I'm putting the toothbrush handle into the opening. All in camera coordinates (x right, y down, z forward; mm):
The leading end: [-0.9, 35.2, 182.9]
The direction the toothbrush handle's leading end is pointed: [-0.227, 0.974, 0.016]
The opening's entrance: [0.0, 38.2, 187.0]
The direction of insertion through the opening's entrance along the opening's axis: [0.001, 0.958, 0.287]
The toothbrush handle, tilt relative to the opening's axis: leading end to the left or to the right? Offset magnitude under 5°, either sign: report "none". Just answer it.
left

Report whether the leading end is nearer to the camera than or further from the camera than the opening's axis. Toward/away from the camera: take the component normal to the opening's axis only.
nearer

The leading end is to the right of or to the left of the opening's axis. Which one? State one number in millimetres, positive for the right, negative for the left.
-0.8

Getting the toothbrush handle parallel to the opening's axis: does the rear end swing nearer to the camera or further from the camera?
nearer
